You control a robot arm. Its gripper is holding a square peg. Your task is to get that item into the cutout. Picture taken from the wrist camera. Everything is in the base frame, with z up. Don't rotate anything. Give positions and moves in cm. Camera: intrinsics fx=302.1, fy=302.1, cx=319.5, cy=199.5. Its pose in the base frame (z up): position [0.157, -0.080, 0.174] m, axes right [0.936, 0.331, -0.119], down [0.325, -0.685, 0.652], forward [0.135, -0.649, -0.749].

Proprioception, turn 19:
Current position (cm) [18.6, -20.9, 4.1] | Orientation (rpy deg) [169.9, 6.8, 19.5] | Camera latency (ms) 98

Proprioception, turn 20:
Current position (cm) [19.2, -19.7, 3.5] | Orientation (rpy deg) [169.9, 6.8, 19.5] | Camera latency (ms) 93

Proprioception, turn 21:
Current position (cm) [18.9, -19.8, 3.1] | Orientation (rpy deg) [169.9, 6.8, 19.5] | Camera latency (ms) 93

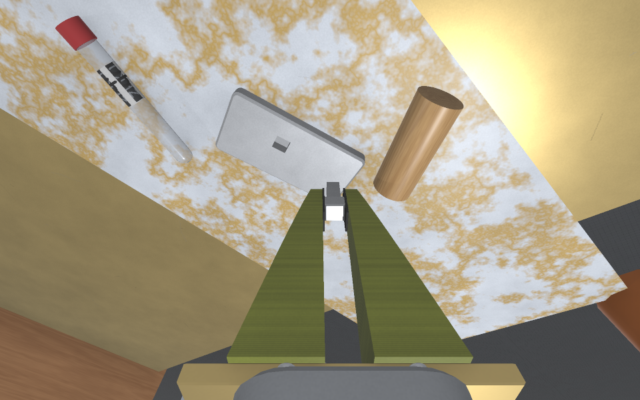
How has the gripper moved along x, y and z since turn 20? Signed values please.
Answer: [-0.3, -0.1, -0.4]

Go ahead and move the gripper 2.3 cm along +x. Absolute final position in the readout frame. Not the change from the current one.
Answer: [21.2, -19.8, 3.1]
